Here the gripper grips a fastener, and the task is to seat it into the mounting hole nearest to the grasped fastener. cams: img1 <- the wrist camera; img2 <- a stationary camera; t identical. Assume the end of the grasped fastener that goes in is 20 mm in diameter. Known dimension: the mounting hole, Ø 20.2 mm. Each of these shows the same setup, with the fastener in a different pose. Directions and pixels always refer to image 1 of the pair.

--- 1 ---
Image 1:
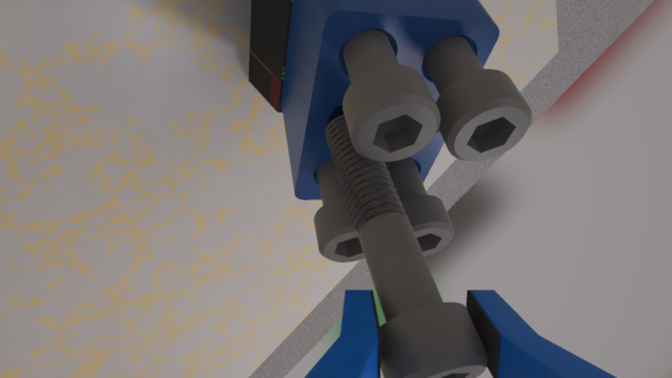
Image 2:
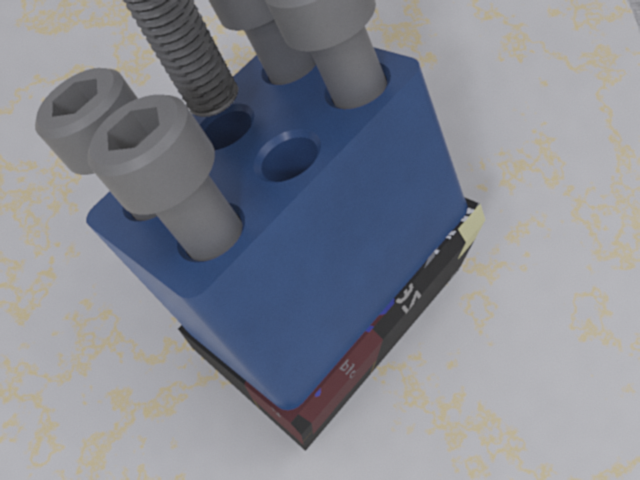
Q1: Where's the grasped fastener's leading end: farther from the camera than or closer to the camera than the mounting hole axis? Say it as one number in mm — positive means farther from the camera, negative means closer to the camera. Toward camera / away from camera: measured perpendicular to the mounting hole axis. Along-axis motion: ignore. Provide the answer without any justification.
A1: -5.2
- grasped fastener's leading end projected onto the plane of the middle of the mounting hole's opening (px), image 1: (343, 116)
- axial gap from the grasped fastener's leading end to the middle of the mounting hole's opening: 8.7 mm

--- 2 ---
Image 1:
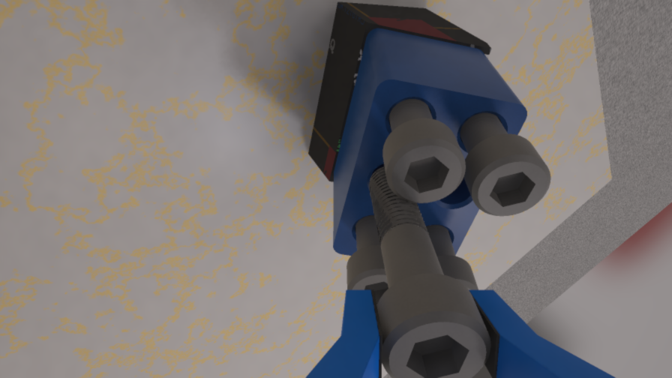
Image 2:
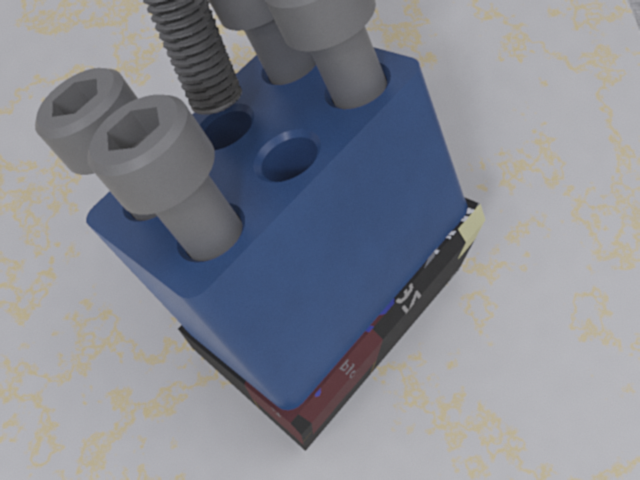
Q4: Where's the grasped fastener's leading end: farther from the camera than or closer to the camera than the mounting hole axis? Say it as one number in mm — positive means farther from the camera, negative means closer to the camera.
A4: -4.9
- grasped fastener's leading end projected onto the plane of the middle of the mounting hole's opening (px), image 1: (386, 173)
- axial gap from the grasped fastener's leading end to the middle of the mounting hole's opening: 8.3 mm

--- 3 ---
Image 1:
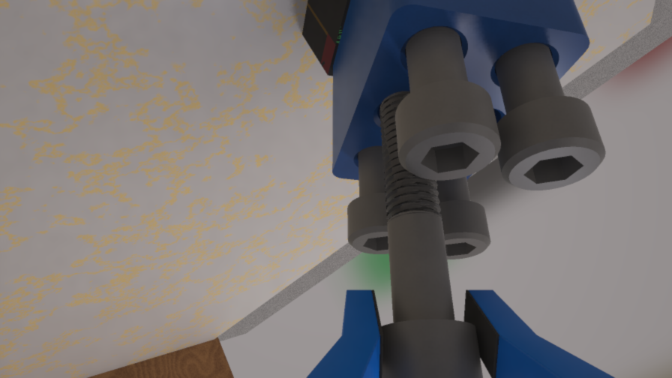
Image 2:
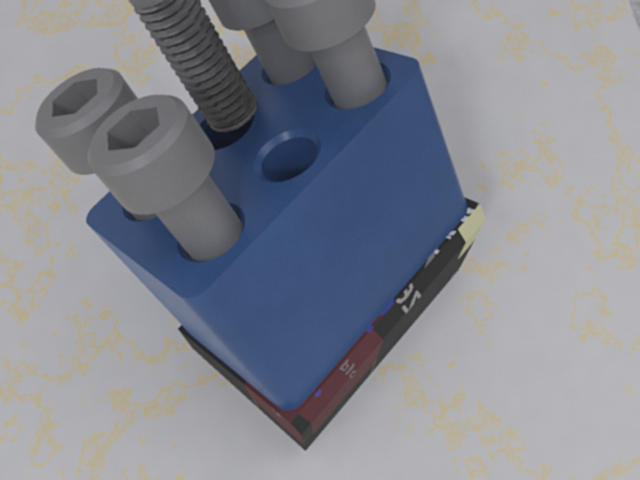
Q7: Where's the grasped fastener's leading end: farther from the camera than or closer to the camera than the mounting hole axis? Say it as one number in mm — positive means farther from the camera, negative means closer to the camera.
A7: -6.1
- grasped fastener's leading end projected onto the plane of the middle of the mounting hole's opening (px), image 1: (403, 105)
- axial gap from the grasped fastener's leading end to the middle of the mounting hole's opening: 0.2 mm

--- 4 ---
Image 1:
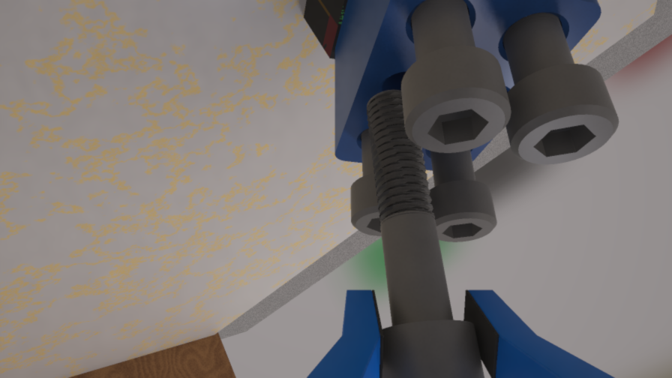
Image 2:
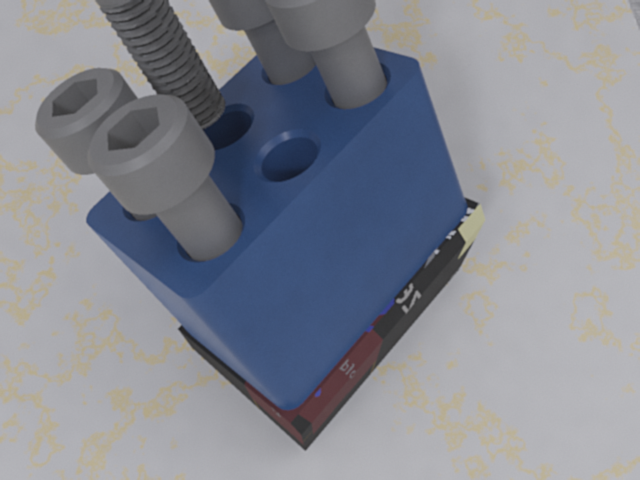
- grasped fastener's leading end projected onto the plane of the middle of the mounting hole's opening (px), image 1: (388, 93)
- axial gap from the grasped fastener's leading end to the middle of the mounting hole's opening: 6.1 mm

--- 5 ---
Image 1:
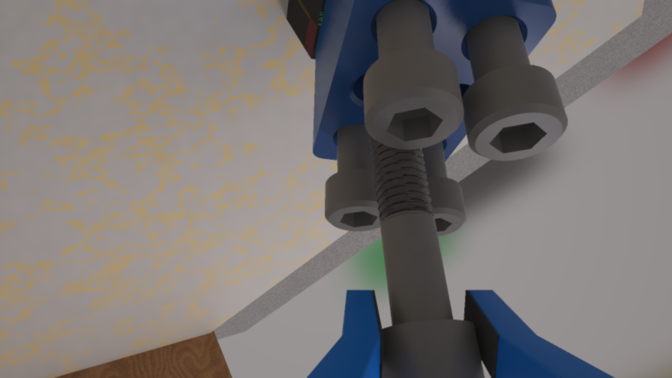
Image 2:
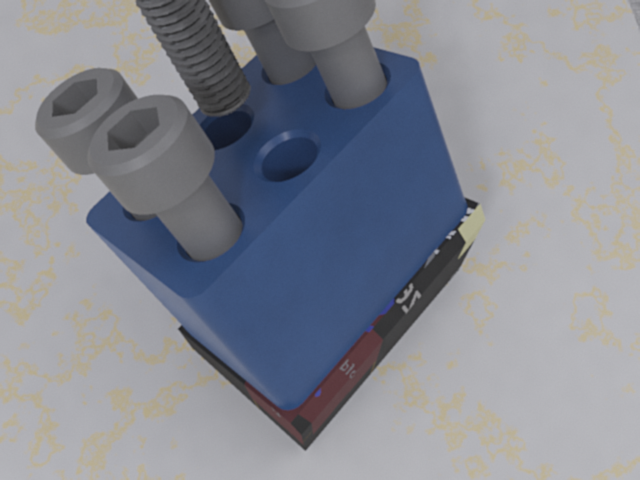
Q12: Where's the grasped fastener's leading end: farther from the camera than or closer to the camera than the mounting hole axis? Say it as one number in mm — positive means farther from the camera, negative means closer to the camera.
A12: -3.2
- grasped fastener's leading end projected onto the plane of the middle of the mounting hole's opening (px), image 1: (387, 85)
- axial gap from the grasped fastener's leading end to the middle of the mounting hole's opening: 10.8 mm
